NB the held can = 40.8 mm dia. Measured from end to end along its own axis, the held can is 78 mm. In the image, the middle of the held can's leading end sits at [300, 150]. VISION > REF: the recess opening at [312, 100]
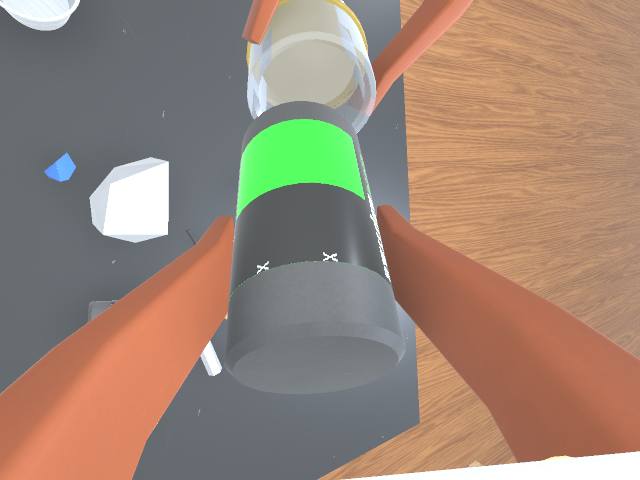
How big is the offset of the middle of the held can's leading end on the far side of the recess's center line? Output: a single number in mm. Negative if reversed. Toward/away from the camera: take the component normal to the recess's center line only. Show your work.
Leading end at [300, 150], recess at [312, 100]
Gap along the axis ≈ 26.7 mm
Pushed straight in, it lands at [297, 108]
Its miss has a component of 6.3 px further from the camera
Scale that way ≈ 2.29 px/mm
Offset = 6.3 / 2.29 = 2.8 mm
So: 2.8
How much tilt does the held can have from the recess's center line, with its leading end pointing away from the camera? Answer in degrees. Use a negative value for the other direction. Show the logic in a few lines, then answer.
If it were straight, the held can would be seen about 38° from end-on
It's seen about 38° from end-on
Its rear end leans 38 - 38 = 0°
So: 0
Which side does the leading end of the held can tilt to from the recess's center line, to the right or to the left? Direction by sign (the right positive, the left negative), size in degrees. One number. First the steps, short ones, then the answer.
Leading end at [300, 150]
50 mm back along its center line: [309, 267]
If it were straight, that would be at [309, 267]
The difference has a component of 0.0 px to the left
At about 3.7 px/mm, that's 0.0 / 3.7 = 0.0 mm
Its rear end leans asin(0.0 / 50) = 0° that way
So: 0
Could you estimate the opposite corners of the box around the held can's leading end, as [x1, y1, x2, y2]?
[248, 103, 352, 188]
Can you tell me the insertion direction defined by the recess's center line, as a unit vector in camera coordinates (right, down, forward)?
[-0.08, -0.79, 0.61]
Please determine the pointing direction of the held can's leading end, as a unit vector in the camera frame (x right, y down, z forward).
[-0.08, -0.79, 0.61]
